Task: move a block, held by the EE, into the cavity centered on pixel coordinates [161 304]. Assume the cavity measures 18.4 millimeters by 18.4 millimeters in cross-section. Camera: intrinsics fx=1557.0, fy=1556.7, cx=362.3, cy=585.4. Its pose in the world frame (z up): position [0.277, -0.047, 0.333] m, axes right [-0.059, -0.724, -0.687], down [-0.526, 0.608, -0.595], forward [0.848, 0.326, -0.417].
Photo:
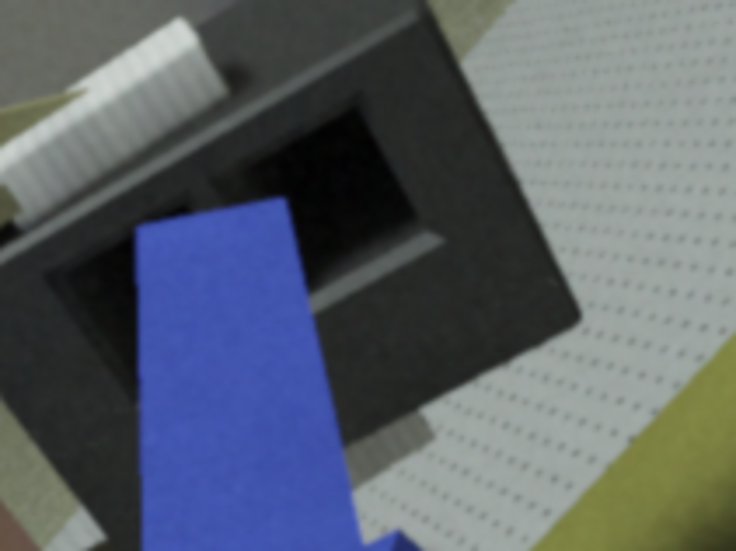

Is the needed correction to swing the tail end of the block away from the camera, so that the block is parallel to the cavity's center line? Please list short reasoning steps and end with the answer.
If it were straight, the block would be seen about 21° from end-on
It's seen about 24° from end-on
Its tail end leans 24 - 21 = 3° away from the camera, so its tip points towards the camera
=> no
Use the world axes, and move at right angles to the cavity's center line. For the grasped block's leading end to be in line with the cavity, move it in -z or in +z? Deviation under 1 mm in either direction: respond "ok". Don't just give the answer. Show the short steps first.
Move right ≈ -7.6 mm, along [0.01, -0.64, -0.77]
Move away from the camera ≈ 8.6 mm, along [0.01, 0.77, -0.64]
z: -7.6 × -0.77 + 8.6 × -0.64 = 0.3 mm
=> ok
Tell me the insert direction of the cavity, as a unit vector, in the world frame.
[1.00, 0.00, 0.01]
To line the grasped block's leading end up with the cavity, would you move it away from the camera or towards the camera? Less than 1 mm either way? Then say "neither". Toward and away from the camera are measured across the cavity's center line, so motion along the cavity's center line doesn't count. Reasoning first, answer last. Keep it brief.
Tip at (226, 280), cavity at (161, 304)
Gap along the axis ≈ 12.2 mm
Pushed straight in, it lands at (226, 244)
Its miss has a component of 65.1 px towards the camera
Scale that way ≈ 7.54 px/mm
Offset = 65.1 / 7.54 = 8.6 mm
=> away
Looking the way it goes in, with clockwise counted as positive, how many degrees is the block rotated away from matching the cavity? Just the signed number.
+20
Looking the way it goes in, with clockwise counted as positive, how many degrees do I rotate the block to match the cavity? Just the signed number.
-20
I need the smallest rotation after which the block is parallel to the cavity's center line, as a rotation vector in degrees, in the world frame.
[0, 4, -1]
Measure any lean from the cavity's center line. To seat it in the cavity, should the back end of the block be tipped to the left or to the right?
left
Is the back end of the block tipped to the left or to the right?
right
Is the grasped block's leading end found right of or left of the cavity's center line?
right
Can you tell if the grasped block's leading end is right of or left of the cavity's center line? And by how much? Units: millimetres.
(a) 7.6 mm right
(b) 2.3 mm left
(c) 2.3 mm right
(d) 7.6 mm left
a
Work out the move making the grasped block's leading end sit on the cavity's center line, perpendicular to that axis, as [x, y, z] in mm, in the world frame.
[0.0, 11.5, 0.4]
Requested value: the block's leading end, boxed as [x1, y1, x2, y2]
[137, 197, 309, 358]
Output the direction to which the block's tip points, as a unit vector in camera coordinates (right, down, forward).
[-0.12, -0.57, 0.81]
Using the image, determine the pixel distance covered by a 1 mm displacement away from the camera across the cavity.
7.4
